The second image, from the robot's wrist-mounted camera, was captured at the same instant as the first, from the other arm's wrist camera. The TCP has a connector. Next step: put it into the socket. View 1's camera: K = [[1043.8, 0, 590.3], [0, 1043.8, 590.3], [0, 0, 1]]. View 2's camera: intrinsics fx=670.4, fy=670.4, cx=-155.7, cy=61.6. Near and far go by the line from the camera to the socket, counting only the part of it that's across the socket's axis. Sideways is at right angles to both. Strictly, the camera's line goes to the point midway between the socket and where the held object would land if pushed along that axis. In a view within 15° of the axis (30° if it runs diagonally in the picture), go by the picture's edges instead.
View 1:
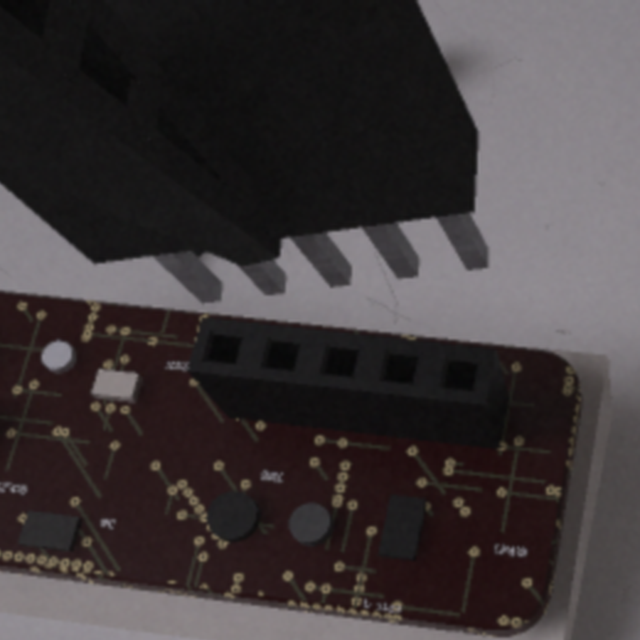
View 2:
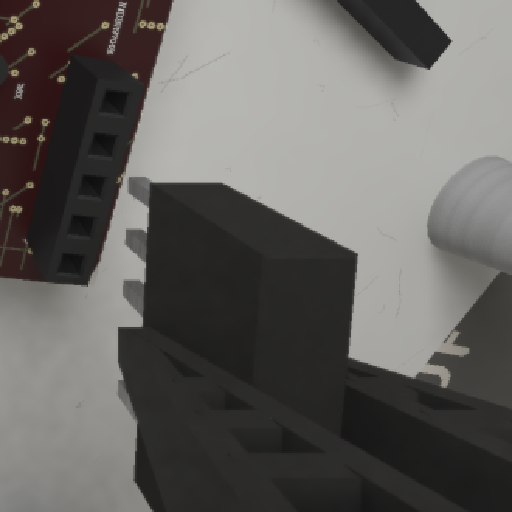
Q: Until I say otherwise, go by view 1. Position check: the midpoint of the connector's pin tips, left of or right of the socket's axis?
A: right

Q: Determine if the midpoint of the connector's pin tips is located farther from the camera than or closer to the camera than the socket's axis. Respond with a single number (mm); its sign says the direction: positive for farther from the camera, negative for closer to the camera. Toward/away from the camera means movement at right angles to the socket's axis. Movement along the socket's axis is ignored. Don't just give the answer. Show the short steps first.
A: View 1: leading end at (341, 277), socket at (340, 359)
View 2: leading end at (130, 287), socket at (92, 187)
Let g be the gap along the axis, d the offset away from view 1's camera, and s the offset to the right in view 1
s ≈ 4.7 mm
In view 1 it looks 7.8 mm out along the axis: 0.53 g + 0.84 d - 0.03 s = 7.8
In view 2 it looks -4.3 mm across the axis (right is positive): 0.99 d - 0.16 s = -4.3
Solving: g = 20.7 mm, d = -3.6 mm
=> -3.6

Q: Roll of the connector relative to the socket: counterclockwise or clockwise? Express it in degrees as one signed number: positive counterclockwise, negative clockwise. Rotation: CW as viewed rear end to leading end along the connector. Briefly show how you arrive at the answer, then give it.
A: Across its leading end, its midline runs from (203, 294) to (488, 258)
Matched to the socket, that would run from (206, 277) to (486, 277)
So it's rolled about 8° counterclockwise
=> +8

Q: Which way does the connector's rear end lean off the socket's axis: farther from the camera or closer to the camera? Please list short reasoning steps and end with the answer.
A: If it were straight, the connector would be seen about 36° from end-on
It's seen about 42° from end-on
Its rear end leans 42 - 36 = 6° farther from the camera, so its leading end points closer to the camera
=> farther

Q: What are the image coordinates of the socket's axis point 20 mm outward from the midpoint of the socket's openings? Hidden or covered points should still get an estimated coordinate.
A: (291, 273)

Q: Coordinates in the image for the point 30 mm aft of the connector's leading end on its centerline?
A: (183, 77)

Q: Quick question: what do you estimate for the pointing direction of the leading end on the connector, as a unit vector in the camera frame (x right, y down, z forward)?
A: [0.22, 0.28, 0.93]

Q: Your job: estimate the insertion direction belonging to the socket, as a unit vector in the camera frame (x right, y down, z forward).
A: [0.05, 0.27, 0.96]

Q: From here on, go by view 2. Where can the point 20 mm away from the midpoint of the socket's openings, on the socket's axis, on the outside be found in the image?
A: (140, 251)

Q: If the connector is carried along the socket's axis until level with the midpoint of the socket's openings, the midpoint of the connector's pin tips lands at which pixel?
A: (84, 217)

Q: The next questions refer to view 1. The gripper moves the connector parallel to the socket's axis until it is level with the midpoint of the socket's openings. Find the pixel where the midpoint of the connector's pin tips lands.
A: (385, 365)
